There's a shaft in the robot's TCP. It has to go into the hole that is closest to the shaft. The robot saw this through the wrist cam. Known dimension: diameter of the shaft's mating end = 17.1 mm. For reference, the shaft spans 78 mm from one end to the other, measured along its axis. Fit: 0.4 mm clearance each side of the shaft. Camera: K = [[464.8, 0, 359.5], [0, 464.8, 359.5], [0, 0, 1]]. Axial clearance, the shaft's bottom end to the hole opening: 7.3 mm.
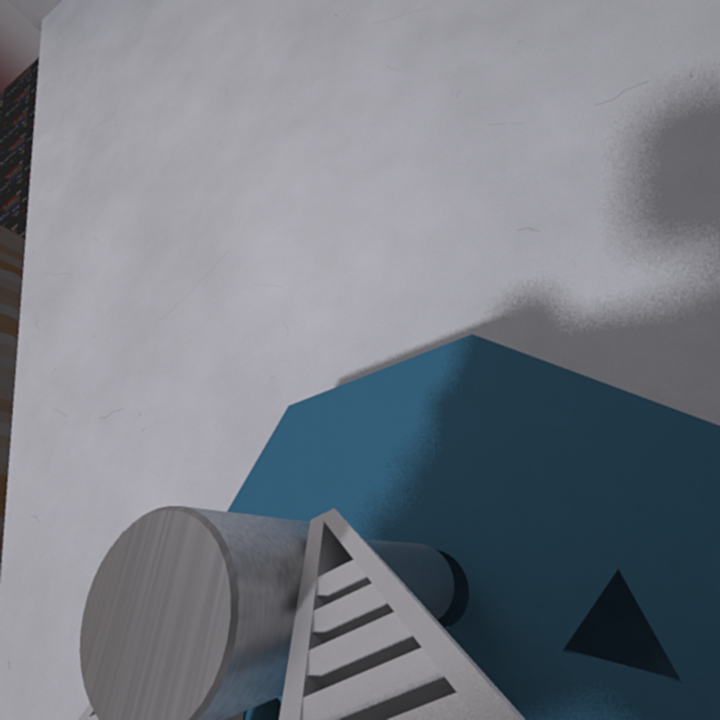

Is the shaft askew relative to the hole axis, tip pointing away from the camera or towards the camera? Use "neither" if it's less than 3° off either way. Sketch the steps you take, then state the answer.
Tip at [418, 582]
50 mm back along its center line: [304, 596]
If it were straight, that would be at [306, 597]
The difference has a component of 1.8 px away from the camera
At about 5.89 px/mm, that's 1.8 / 5.89 = 0.3 mm
Its rear end leans asin(0.3 / 50) = 0° that way
Answer: neither

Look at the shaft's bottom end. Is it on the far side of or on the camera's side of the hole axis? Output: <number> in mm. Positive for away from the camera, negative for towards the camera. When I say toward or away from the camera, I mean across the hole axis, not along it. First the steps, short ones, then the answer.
Tip at [418, 582], hole at [433, 588]
Gap along the axis ≈ 7.3 mm
Pushed straight in, it lands at [428, 581]
Its miss has a component of 3.7 px away from the camera
Scale that way ≈ 3.85 px/mm
Offset = 3.7 / 3.85 = 1.0 mm
Answer: 1.0
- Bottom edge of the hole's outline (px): [440, 629]
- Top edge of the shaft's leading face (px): [411, 544]
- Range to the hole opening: 12.9 cm
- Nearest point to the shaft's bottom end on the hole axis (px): [423, 589]
